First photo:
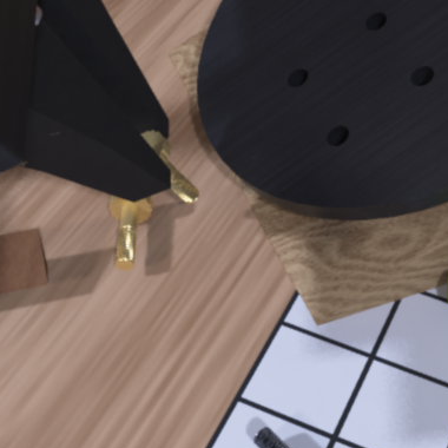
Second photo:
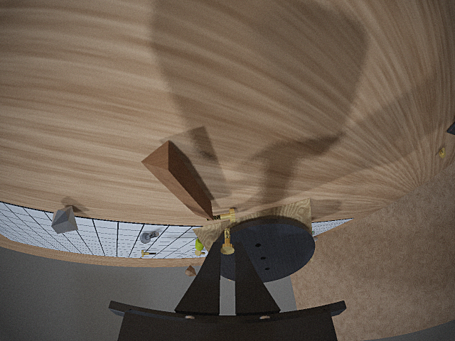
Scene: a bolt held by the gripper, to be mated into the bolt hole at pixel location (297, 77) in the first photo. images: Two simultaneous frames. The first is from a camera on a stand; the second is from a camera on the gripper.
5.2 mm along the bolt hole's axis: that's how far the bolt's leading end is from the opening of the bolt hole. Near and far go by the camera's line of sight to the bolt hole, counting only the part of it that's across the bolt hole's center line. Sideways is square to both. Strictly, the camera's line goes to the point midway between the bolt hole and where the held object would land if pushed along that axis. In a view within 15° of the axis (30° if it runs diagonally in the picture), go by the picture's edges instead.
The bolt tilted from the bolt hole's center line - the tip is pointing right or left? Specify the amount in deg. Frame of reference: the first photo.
0°

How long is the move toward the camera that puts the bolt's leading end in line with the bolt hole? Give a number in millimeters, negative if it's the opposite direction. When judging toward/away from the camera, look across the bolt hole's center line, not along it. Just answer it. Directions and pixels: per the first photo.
-12

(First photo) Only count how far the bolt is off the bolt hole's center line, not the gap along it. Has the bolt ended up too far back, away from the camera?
No

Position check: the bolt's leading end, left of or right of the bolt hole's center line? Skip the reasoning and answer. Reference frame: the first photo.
left

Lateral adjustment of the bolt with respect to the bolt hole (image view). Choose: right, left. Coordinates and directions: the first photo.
Right
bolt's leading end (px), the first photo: (191, 196)
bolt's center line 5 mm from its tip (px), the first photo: (180, 184)
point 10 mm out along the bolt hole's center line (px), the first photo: (278, 51)
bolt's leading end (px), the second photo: (227, 229)
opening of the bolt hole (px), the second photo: (258, 245)
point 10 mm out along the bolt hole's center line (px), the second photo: (259, 254)
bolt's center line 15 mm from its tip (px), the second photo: (227, 245)
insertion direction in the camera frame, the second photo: [0.00, -0.51, 0.86]
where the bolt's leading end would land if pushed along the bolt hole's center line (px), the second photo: (227, 224)
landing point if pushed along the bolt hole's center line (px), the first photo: (203, 207)
